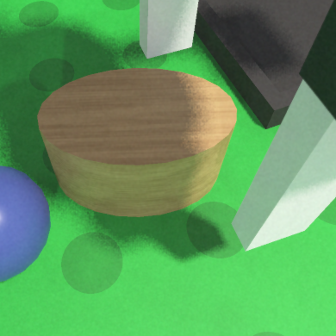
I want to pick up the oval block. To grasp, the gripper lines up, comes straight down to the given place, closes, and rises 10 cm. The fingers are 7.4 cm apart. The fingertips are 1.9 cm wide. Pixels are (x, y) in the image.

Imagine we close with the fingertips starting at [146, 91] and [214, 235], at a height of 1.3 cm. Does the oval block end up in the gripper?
Yes
